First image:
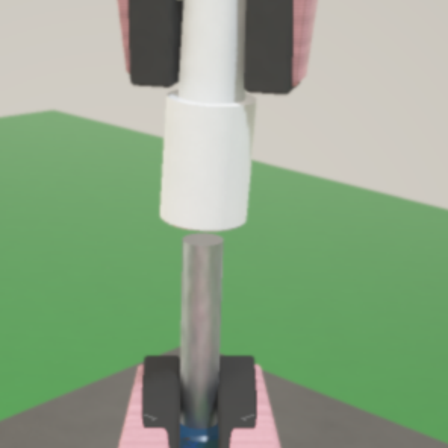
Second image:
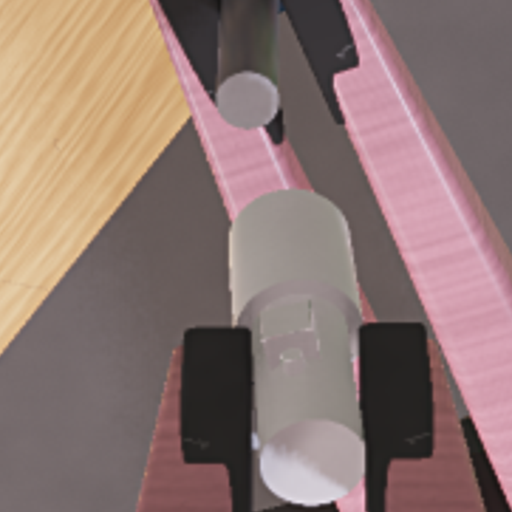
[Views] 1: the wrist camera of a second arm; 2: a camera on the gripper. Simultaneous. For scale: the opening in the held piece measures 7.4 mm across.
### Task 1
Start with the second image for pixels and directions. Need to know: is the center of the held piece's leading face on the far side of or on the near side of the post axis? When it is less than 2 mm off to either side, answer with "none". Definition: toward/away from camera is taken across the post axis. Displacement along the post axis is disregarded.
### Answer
far side
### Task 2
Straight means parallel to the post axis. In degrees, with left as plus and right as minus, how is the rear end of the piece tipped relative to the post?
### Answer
-3°
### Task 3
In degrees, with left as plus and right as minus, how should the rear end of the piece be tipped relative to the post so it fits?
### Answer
+3°
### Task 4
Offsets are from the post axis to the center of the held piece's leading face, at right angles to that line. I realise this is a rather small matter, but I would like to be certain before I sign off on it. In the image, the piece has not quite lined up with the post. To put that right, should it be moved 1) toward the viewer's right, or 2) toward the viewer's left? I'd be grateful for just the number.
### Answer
2
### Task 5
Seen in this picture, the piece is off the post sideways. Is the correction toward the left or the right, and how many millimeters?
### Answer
Toward the left, 5 mm
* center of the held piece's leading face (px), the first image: [202, 218]
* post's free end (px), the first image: [202, 239]
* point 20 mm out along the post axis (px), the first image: [205, 119]
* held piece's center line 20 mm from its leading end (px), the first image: [212, 85]
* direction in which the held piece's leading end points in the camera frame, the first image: [-0.04, 0.91, 0.42]
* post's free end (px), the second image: [247, 101]
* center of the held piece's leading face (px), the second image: [288, 240]
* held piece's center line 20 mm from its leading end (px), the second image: [300, 343]
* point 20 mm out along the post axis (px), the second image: [245, 193]
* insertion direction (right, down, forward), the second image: [0.02, -0.57, 0.82]
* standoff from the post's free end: 8 mm
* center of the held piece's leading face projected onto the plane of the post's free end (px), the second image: [288, 204]
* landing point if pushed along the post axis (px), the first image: [201, 266]
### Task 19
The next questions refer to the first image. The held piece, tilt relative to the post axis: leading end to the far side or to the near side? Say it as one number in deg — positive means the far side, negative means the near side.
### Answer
+1
